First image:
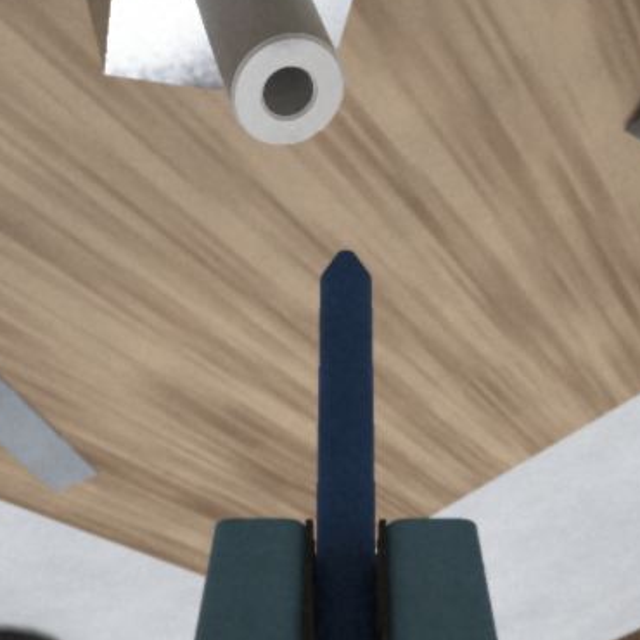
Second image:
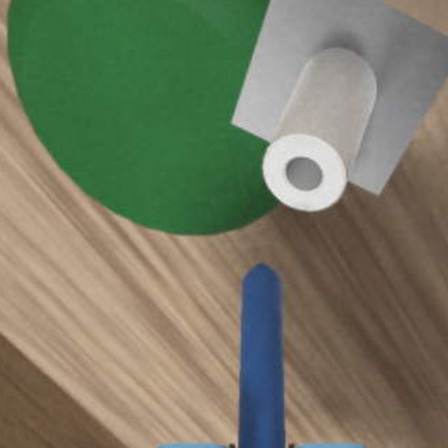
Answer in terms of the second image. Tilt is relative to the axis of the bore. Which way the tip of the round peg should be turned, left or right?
It should be turned to the right.
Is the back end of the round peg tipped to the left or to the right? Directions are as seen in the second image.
right
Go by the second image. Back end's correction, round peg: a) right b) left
b
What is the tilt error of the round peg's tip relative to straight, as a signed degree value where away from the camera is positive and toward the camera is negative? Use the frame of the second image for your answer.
+9°
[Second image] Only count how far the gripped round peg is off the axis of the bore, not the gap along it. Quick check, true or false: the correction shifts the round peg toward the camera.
False
